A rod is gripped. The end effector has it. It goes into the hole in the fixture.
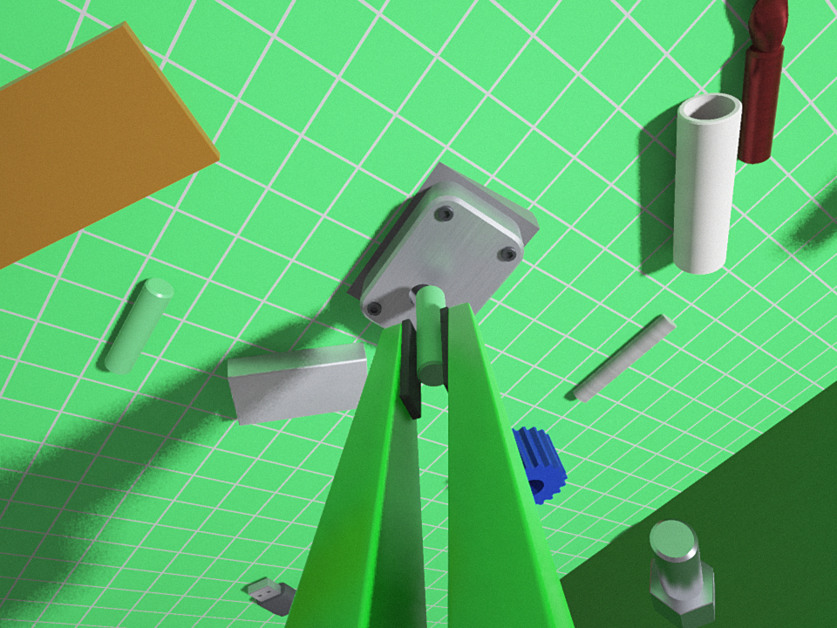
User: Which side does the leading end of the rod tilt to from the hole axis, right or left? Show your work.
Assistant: Leading end at [430, 296]
30 mm back along its center line: [433, 359]
If it were straight, that would be at [428, 355]
The difference has a component of 5.2 px right
At about 3.84 px/mm, that's 5.2 / 3.84 = 1.4 mm
Its back end leans asin(1.4 / 30) = 3° that way, so its leading end points left
=> left

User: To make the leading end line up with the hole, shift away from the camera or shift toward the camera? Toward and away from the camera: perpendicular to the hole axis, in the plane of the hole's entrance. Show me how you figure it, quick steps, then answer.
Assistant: Leading end at [430, 296], hole at [422, 296]
Gap along the axis ≈ 6.6 mm
Pushed straight in, it lands at [430, 286]
Its miss has a component of 10.7 px toward the camera
Scale that way ≈ 2.79 px/mm
Offset = 10.7 / 2.79 = 3.8 mm
=> away

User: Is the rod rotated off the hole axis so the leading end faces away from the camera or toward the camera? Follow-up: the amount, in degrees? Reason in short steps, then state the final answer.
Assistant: If it were straight, the rod would be seen about 31° from end-on
It's seen about 33° from end-on
Its back end leans 33 - 31 = 2° away from the camera, so its leading end points toward the camera
=> toward, 2 degrees

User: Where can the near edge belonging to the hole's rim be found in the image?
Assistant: [423, 284]

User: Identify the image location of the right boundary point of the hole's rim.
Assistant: [437, 297]

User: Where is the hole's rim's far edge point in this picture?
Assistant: [422, 308]

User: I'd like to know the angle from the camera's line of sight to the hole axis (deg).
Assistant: 31 degrees

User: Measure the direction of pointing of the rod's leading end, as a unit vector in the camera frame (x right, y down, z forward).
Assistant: [-0.01, -0.56, 0.83]

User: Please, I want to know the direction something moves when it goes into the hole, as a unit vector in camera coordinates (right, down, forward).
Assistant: [0.03, -0.53, 0.85]

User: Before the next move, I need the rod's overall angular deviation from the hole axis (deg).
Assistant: 3 degrees
